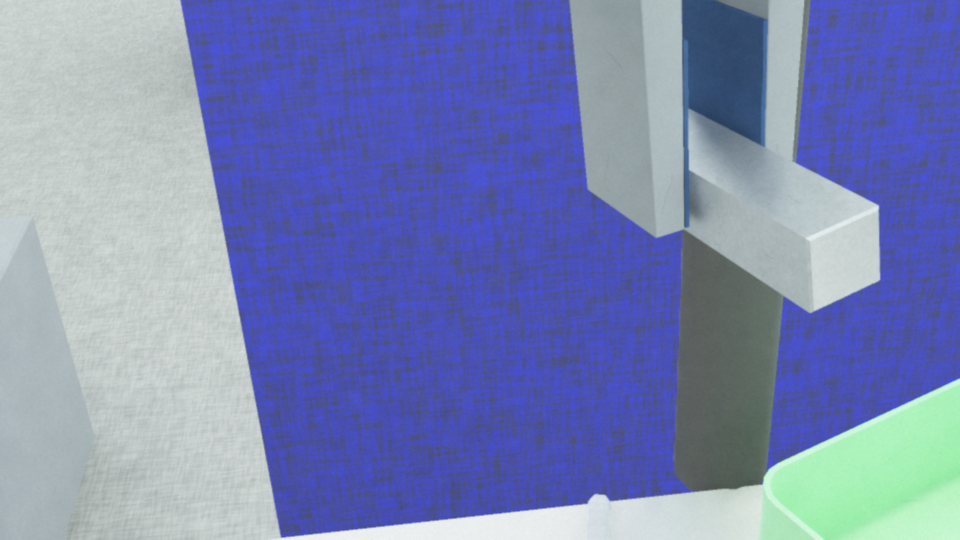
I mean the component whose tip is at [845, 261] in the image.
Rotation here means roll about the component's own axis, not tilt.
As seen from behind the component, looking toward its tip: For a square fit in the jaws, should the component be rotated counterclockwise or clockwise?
counterclockwise
